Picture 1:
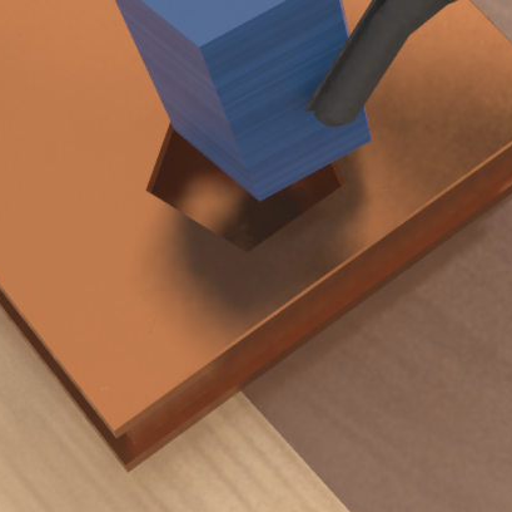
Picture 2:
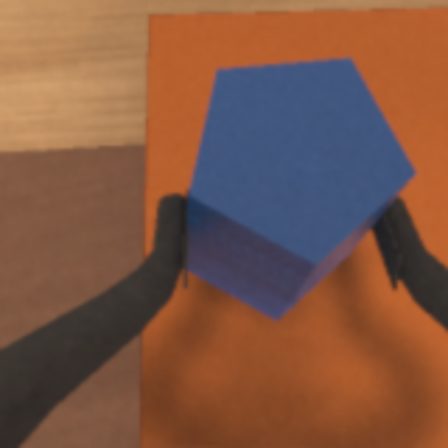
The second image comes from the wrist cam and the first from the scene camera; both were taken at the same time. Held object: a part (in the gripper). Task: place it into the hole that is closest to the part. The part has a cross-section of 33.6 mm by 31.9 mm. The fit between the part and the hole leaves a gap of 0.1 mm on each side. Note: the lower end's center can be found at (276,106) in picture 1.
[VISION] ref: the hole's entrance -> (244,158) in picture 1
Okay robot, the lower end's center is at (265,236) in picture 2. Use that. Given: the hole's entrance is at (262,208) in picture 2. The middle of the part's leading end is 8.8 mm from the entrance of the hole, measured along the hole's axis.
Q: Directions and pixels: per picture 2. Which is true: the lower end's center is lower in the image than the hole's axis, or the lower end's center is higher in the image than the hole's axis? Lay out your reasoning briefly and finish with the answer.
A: Lower end at (265,236), hole at (262,208)
Gap along the axis ≈ 8.8 mm
Pushed straight in, it lands at (264,242)
Its miss has a component of 33.5 px down in the image
Scale that way ≈ 4.53 px/mm
Offset = 33.5 / 4.53 = 7.4 mm
Answer: Lower

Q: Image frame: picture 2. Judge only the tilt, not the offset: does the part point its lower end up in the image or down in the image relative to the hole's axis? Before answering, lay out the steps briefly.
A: Lower end at (265,236)
30 mm back along its center line: (284,186)
If it were straight, that would be at (267,208)
The difference has a component of 22.8 px up in the image
At about 5.88 px/mm, that's 22.8 / 5.88 = 3.9 mm
Its back end leans asin(3.9 / 30) = 7° that way, so its lower end points down in the image
Answer: Down

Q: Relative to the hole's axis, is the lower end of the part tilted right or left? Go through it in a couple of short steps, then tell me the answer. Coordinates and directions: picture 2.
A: Lower end at (265,236)
30 mm back along its center line: (284,186)
If it were straight, that would be at (267,208)
The difference has a component of 17.0 px right
At about 6.03 px/mm, that's 17.0 / 6.03 = 2.8 mm
Its back end leans asin(2.8 / 30) = 5° that way, so its lower end points left
Answer: Left

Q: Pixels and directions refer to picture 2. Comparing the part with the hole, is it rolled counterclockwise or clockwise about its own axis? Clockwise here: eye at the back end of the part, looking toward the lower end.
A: Clockwise

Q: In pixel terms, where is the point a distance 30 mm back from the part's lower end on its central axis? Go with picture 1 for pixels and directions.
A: (242,2)

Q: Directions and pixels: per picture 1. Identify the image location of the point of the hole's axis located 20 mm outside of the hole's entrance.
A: (241,96)

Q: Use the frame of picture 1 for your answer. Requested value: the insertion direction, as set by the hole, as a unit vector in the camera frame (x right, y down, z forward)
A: [0.02, 0.36, 0.93]

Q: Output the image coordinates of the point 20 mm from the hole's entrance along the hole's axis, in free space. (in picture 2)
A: (263,189)

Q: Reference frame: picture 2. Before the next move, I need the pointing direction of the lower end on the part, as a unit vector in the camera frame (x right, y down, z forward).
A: [-0.03, 0.31, 0.95]

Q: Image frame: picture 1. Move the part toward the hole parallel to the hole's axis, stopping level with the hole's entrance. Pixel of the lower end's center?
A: (277,132)
